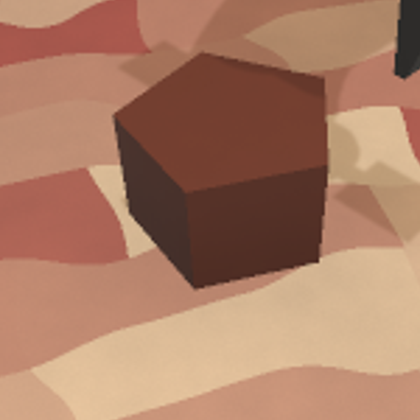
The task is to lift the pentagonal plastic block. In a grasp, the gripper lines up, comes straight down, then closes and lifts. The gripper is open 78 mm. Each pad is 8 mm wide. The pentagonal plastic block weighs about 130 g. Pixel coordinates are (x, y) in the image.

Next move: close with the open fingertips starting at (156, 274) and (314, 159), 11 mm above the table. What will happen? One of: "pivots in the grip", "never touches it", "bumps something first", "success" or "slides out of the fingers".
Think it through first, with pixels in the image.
Way in: a finger hits the pentagonal plastic block at (324, 86).
Answer: bumps something first
